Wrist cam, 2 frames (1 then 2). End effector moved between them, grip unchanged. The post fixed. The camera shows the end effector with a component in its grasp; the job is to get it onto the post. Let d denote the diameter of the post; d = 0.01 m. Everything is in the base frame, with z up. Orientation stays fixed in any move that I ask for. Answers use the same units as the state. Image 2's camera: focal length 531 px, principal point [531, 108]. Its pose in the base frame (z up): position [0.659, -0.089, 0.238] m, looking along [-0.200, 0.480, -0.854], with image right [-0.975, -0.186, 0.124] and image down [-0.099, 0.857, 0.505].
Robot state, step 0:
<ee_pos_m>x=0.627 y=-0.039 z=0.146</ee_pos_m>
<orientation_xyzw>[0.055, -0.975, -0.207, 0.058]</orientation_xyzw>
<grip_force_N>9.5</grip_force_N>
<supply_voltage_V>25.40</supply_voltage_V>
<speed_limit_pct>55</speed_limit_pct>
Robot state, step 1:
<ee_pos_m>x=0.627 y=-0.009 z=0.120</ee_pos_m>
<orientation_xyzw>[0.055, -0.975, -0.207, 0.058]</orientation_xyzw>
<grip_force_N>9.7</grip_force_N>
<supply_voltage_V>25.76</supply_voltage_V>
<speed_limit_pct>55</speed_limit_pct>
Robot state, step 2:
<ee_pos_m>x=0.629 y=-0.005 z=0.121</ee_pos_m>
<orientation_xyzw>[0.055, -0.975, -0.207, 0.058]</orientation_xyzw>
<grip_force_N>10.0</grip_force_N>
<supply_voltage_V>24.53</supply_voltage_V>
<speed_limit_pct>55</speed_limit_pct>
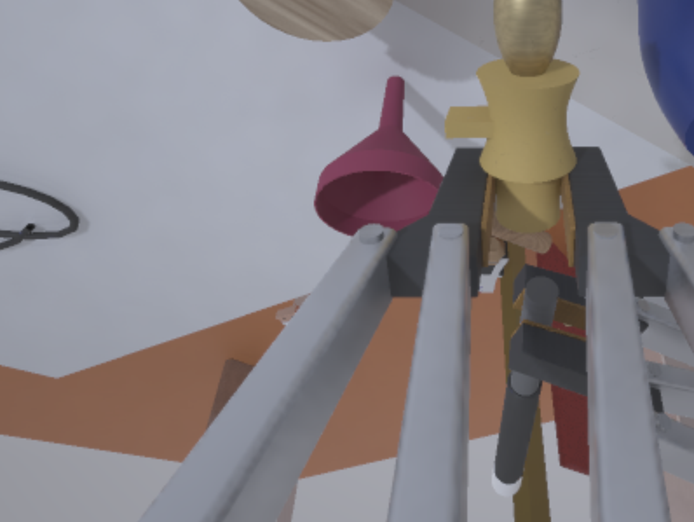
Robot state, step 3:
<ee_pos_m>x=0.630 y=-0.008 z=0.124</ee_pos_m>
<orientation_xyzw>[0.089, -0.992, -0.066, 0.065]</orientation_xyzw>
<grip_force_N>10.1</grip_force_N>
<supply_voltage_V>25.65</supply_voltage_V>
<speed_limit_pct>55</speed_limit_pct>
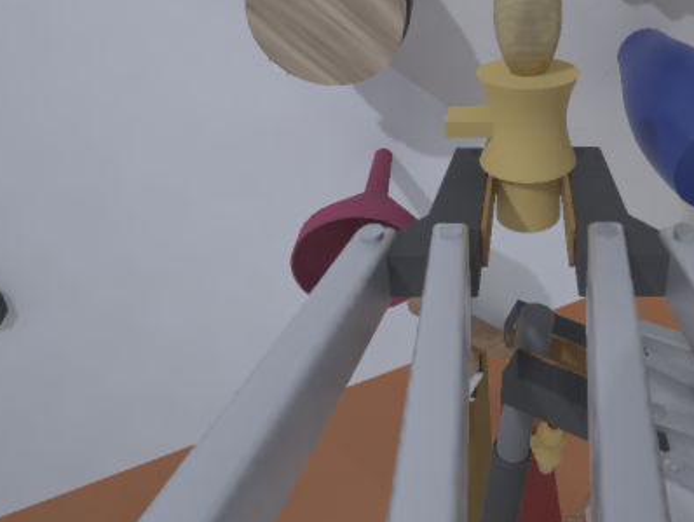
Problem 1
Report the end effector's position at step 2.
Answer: x=0.629 y=-0.005 z=0.121

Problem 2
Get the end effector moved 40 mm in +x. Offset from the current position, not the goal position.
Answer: x=0.040 y=0.000 z=0.000

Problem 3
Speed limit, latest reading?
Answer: 55%
